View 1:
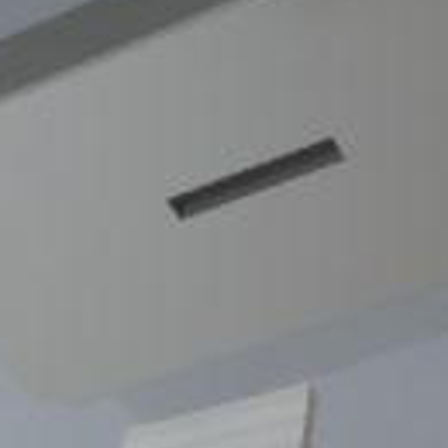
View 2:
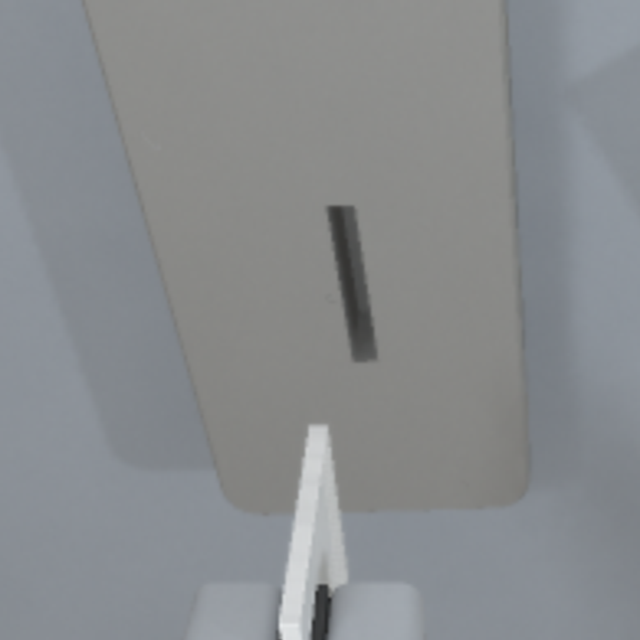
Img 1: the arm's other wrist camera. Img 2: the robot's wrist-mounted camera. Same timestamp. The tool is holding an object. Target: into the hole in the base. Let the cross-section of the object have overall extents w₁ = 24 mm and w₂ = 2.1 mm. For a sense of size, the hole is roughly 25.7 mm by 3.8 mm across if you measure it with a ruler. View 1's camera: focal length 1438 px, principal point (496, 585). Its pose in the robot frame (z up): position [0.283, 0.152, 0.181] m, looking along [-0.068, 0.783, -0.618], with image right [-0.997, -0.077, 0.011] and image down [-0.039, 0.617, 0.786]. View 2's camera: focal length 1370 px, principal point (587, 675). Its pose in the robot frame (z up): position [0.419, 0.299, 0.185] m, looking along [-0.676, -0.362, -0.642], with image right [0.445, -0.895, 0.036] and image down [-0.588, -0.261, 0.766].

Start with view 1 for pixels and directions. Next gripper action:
Twist the object 2° counterclockwise, as seen from its rear end. Then guide it straight in.
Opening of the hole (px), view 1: (254, 179)
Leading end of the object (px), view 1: (220, 412)
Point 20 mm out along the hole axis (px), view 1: (240, 276)
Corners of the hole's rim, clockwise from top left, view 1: (165, 199), (332, 136), (345, 159), (180, 220)
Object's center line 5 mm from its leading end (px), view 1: (214, 443)
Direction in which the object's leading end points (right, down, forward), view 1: [0.01, -0.79, 0.61]
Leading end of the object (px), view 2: (329, 504)
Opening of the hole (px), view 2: (353, 287)
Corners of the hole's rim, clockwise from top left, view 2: (326, 206), (354, 205), (378, 361), (352, 362)
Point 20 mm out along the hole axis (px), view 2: (342, 375)
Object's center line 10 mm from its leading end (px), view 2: (322, 561)
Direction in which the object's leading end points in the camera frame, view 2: [-0.04, -0.75, 0.66]
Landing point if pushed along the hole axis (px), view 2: (356, 290)
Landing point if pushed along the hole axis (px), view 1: (255, 177)
